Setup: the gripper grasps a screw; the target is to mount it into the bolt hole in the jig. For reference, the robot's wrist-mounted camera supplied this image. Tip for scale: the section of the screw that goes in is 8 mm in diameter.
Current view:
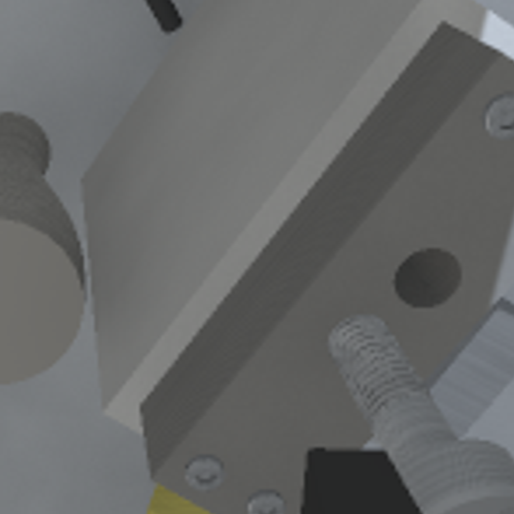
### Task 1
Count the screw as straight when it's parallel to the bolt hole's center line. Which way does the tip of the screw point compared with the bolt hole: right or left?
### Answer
Left
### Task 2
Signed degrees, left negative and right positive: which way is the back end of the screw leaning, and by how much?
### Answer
+9°
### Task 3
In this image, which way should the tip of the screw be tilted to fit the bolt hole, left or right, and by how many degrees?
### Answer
Right, 9 degrees
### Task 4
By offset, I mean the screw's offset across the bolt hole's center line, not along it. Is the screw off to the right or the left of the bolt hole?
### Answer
It's off to the left.
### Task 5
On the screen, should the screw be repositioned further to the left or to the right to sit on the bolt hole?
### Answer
It should be repositioned further to the right.
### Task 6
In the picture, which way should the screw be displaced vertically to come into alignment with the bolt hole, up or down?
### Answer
Up
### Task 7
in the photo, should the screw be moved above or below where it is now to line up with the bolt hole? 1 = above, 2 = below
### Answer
1
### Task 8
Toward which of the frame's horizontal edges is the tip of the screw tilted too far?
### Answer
Toward the top edge
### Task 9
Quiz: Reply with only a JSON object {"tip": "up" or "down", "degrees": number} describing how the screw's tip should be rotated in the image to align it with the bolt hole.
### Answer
{"tip": "down", "degrees": 13}
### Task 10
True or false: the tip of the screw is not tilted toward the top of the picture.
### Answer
False
